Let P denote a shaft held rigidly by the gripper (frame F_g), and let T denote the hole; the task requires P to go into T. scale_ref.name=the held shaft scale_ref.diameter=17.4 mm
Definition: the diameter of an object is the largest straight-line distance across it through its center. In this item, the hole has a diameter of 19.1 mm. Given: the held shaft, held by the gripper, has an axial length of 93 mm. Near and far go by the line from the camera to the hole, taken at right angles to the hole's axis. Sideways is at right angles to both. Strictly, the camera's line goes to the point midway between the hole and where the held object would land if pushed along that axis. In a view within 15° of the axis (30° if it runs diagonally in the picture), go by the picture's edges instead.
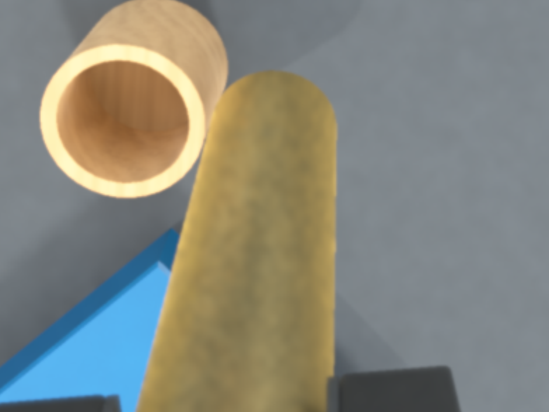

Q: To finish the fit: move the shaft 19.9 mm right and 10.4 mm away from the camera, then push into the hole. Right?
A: No. That move goes the wrong way. Swing the shaft's back end 3 degrees left, pivoting on its tip. Move the shaft 19.9 mm left and 10.4 mm away from the camera. Then slide it straight in.
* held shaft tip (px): [274, 128]
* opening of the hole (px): [123, 122]
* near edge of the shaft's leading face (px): [297, 74]
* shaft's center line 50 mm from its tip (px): [247, 328]
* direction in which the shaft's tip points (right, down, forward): [-0.08, -0.32, 0.94]
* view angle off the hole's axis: 24 degrees
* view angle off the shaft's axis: 24 degrees
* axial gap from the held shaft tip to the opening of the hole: 7.2 mm
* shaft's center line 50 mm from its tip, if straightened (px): [230, 308]
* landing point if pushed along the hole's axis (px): [278, 110]
